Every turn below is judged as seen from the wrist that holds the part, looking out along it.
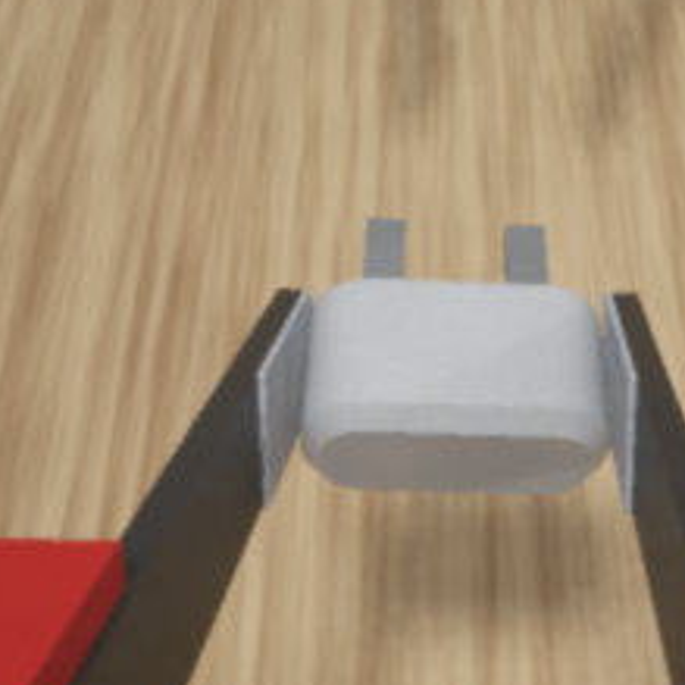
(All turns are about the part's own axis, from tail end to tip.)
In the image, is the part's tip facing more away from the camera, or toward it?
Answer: Away
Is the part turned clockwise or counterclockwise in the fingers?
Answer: Clockwise
